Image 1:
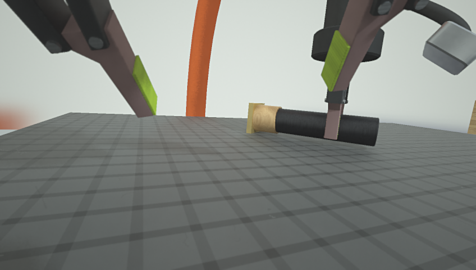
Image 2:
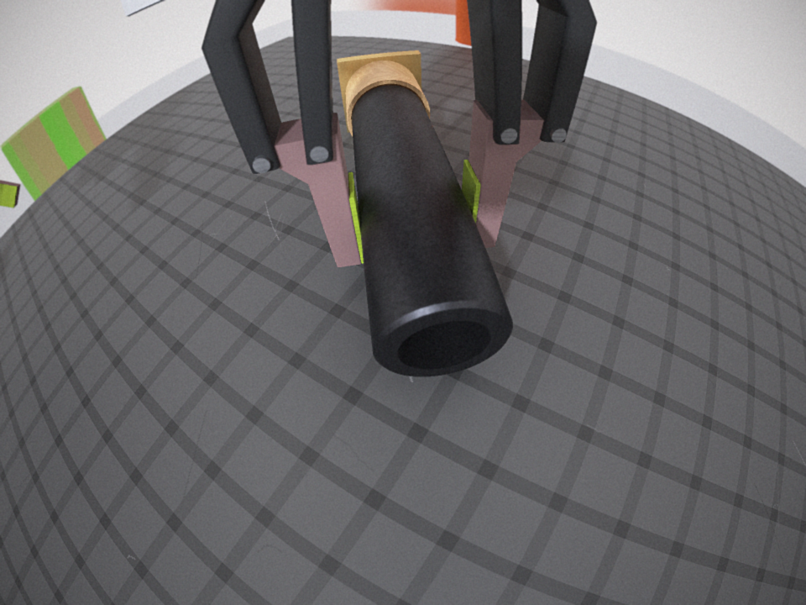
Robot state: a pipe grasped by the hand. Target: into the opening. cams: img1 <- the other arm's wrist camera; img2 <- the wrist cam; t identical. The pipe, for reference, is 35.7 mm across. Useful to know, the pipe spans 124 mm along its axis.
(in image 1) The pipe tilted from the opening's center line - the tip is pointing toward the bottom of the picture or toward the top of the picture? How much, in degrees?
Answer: 0°
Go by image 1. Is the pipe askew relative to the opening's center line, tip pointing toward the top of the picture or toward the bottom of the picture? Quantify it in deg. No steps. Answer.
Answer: 0°
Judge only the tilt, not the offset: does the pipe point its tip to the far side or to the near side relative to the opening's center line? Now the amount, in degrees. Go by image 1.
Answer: 0°
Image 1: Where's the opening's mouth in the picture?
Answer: (279,120)
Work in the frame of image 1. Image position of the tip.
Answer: (279,120)
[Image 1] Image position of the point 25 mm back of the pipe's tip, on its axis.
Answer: (295,122)
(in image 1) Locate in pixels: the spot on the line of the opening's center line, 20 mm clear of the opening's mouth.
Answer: (292,121)
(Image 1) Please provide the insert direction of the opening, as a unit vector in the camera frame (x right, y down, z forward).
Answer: [-0.87, -0.14, 0.47]
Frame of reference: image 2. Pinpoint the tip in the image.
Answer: (388,118)
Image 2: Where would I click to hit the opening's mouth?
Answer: (388,117)
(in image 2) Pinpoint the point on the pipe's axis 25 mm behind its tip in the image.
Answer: (394,142)
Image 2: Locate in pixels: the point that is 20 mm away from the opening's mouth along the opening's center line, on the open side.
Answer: (394,136)
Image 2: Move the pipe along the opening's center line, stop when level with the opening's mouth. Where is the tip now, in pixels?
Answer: (388,118)
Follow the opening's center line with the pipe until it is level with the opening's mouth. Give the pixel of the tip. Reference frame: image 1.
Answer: (278,120)
